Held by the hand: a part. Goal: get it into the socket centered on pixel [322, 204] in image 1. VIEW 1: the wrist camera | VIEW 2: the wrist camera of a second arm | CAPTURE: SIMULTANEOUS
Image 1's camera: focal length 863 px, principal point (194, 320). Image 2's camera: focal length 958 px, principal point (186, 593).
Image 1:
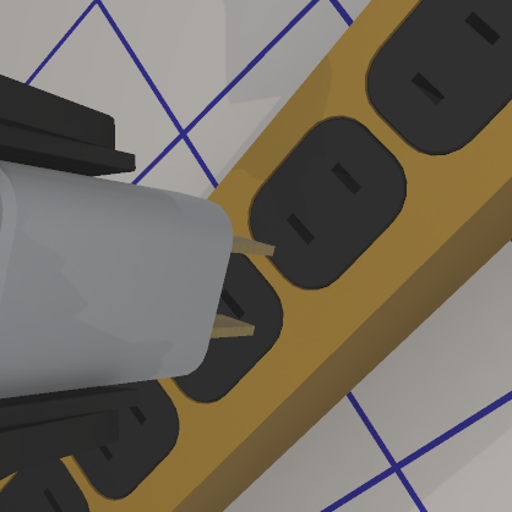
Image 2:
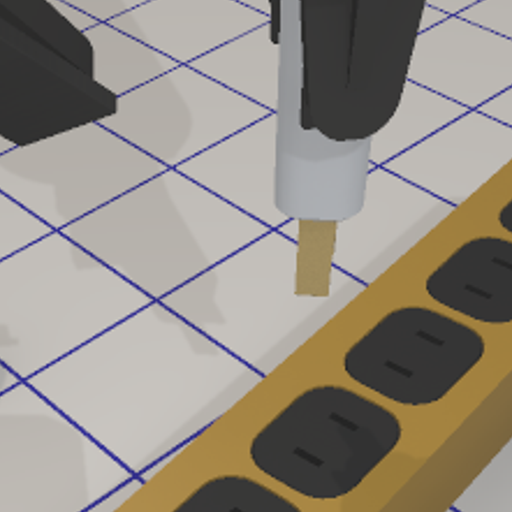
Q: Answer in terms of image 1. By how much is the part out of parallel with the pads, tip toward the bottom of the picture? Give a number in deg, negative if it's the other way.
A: 0

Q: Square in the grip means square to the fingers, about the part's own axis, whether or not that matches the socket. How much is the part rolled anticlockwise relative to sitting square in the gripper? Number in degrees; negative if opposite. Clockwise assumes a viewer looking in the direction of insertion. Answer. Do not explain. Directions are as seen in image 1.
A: -17

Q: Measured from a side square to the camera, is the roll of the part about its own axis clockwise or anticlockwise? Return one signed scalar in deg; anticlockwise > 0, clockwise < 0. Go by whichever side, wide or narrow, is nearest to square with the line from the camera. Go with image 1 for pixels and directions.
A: -14

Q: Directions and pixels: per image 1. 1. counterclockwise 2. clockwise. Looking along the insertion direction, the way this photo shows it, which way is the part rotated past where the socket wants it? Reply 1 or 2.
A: 1

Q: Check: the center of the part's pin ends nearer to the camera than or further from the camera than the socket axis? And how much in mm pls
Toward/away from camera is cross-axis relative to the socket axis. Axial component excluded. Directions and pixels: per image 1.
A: 3.7 mm nearer

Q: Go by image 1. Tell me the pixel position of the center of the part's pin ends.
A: (248, 285)

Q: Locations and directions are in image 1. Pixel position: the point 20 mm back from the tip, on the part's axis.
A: (173, 283)

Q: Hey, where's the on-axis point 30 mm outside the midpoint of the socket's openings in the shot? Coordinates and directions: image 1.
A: (238, 186)

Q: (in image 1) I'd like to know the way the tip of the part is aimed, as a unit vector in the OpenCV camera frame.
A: [0.56, -0.02, 0.83]

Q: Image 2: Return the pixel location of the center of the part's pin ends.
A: (314, 273)

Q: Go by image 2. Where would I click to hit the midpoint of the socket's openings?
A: (326, 439)

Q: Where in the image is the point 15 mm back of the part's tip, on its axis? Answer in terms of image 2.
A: (320, 203)

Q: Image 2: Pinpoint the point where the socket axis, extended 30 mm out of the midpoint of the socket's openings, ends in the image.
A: (338, 323)

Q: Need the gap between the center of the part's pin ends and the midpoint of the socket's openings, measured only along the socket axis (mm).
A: 29.6

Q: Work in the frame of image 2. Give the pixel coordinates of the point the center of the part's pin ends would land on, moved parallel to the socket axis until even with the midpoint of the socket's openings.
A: (305, 388)

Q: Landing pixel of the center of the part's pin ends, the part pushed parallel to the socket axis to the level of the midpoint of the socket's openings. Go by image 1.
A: (329, 288)
